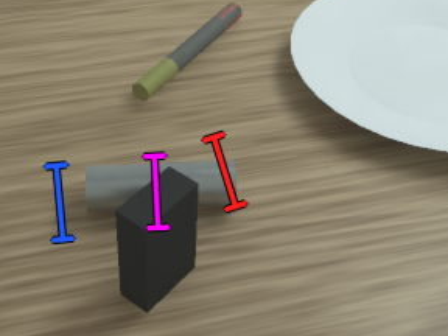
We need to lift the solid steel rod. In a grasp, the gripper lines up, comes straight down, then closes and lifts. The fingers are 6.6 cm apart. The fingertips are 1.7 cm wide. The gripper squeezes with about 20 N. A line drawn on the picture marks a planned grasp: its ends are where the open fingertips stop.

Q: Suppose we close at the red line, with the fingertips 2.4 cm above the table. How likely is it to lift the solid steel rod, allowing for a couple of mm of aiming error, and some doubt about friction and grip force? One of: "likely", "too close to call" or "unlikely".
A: unlikely
